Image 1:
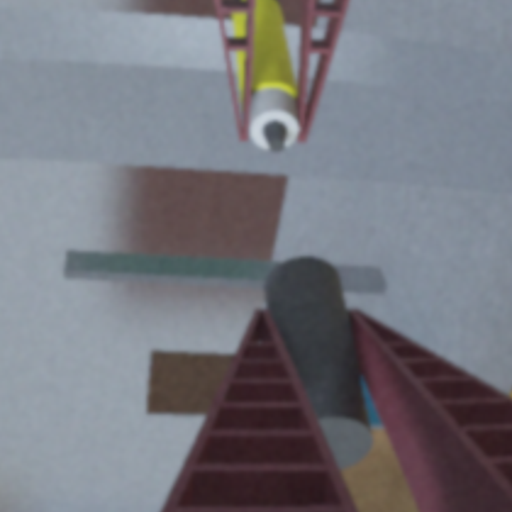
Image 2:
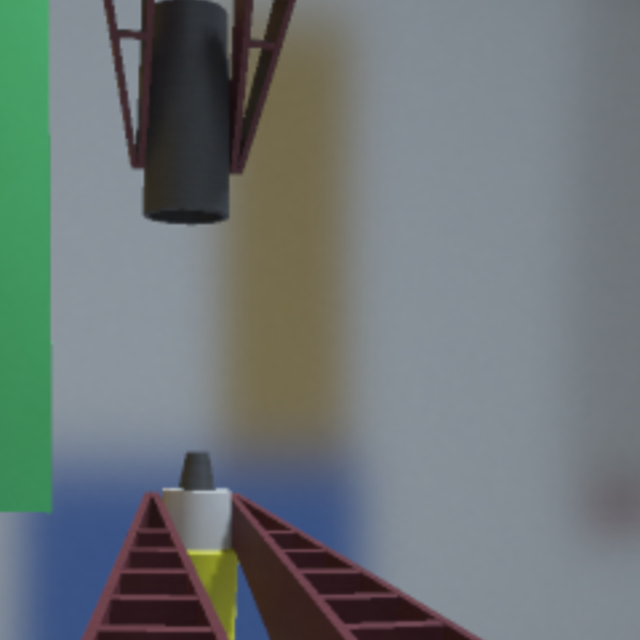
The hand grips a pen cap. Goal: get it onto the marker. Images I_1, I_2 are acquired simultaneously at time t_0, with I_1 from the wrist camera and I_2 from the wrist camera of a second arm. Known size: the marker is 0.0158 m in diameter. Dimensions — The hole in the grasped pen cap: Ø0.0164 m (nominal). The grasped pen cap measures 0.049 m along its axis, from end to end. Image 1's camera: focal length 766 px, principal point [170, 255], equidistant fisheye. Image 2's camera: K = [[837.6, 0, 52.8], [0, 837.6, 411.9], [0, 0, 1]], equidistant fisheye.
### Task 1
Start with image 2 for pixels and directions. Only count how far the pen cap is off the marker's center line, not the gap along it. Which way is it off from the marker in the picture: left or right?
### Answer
Left
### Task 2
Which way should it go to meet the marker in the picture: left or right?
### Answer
Right
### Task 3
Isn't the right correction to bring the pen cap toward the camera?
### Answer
Yes
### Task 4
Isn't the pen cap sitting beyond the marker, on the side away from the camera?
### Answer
Yes
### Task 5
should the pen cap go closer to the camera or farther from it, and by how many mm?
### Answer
closer to the camera, 3.5 mm
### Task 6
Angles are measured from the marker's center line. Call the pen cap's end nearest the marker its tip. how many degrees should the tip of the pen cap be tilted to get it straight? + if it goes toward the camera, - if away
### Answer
+5°
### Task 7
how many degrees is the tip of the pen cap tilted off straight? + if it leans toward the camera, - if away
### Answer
-5°
